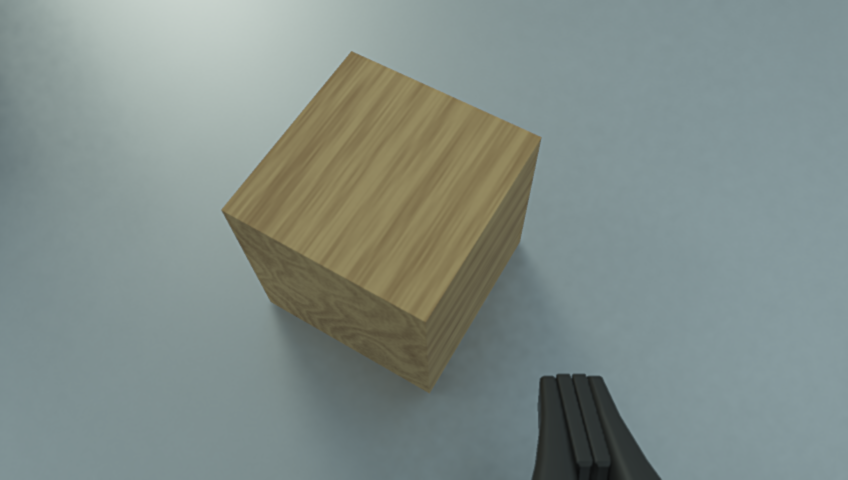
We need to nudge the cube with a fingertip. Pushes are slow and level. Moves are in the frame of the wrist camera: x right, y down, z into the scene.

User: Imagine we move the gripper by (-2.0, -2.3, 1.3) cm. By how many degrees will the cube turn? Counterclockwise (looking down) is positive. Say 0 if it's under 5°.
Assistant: 0
